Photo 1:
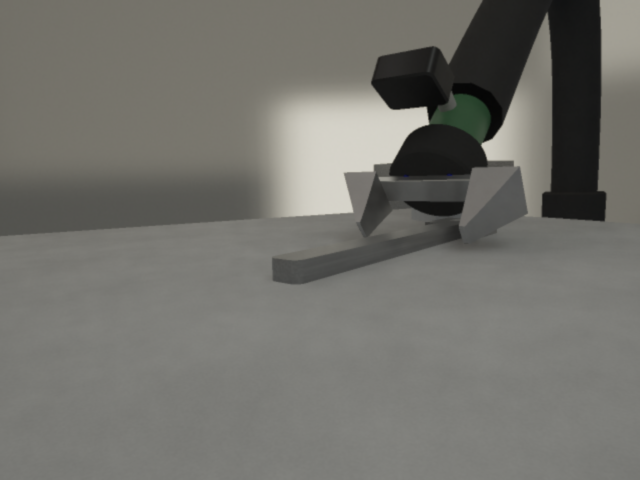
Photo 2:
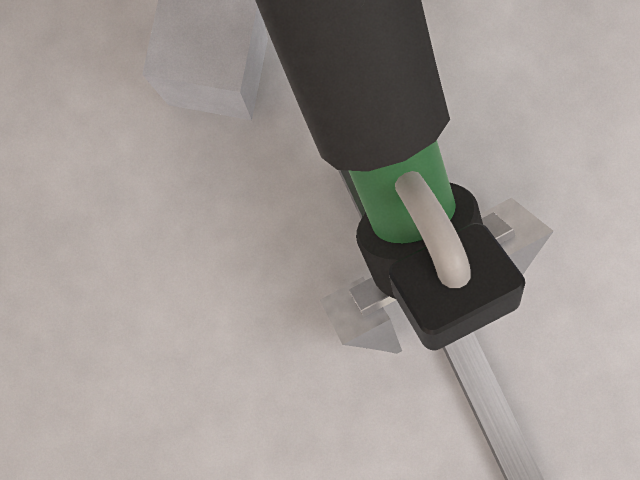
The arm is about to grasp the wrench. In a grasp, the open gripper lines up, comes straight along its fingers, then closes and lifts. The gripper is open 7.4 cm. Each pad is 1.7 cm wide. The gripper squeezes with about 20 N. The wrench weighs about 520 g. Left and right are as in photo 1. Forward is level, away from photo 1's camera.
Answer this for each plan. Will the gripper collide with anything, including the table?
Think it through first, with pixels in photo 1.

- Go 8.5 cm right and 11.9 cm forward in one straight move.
Path of the gripper's tip: (409, 233) to (474, 216)
Height above the table: 1.1 cm to 1.1 cm
After 12.6 cm, the body of the gripper hits the plastic cube at (462, 176).
Answer: Yes.
